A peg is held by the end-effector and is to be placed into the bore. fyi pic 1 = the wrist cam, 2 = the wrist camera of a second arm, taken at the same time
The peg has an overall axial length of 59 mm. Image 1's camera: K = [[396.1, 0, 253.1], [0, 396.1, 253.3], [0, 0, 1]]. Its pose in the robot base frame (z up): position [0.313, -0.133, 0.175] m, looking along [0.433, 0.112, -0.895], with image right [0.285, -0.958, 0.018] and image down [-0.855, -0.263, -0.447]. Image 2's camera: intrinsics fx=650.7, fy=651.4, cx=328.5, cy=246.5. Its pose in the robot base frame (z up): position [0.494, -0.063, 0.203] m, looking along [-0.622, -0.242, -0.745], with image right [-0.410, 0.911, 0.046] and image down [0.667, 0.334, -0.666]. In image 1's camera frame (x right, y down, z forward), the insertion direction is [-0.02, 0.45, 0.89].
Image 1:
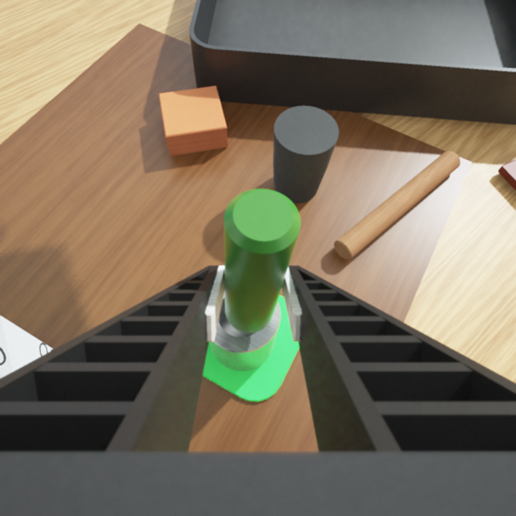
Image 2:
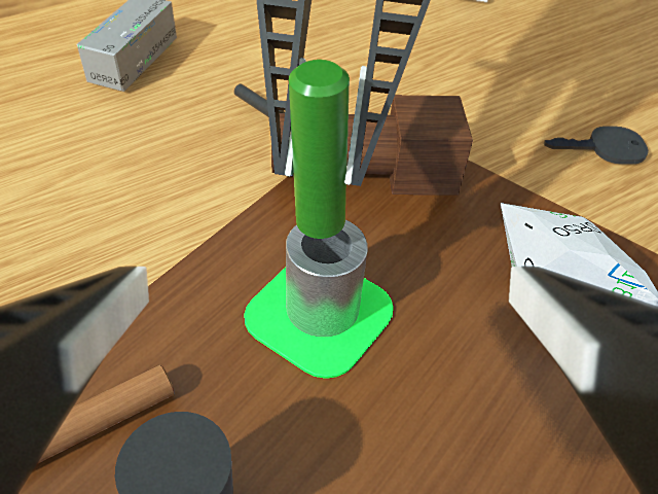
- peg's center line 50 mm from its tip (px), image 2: (319, 101)
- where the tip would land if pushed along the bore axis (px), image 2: (319, 239)
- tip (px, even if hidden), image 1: (249, 311)
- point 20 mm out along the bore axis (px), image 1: (241, 293)
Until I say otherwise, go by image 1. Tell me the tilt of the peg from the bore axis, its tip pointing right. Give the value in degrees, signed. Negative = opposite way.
-2
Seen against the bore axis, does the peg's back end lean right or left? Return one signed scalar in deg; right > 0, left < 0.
2
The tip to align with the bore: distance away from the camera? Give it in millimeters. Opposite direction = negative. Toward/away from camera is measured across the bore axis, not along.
1.7
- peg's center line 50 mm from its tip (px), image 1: (259, 237)
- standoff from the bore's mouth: 7.8 mm
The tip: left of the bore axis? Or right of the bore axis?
right
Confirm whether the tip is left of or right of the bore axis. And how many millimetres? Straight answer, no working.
right, 2.6 mm
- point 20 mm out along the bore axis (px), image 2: (329, 202)
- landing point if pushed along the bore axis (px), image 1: (248, 317)
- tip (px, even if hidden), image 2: (320, 224)
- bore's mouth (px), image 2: (326, 244)
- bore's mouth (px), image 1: (241, 313)
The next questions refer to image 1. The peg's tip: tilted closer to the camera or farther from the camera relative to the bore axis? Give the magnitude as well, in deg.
closer, 1°
